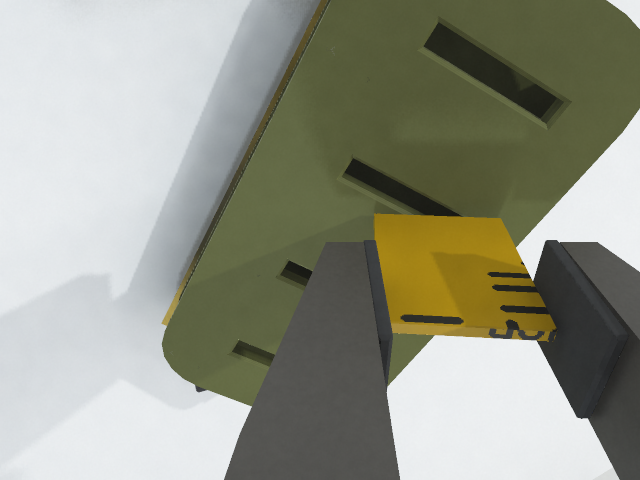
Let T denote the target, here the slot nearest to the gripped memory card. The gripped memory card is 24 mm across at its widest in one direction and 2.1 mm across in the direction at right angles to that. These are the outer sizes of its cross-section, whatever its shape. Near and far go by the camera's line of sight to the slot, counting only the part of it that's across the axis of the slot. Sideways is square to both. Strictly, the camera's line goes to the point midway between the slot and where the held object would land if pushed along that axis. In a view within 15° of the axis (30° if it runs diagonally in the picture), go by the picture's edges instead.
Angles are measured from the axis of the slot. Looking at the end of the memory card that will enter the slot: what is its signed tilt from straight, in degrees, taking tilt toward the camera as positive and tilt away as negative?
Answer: -2°
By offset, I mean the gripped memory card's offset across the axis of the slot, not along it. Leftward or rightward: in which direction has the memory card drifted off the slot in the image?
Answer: Rightward
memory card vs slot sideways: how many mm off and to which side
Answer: 4.3 mm, right
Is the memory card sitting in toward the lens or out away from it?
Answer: out
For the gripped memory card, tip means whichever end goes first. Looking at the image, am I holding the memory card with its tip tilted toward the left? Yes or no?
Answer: No
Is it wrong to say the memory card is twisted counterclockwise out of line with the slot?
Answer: No
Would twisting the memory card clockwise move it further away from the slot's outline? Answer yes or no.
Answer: No
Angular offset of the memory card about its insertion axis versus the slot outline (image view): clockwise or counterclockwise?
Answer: counterclockwise
